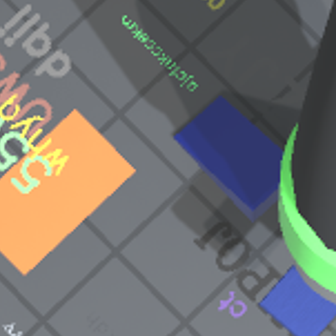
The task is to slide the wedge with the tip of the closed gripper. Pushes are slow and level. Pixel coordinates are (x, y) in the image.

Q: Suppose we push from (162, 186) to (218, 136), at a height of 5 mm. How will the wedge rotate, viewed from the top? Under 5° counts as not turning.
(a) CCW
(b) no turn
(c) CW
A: c
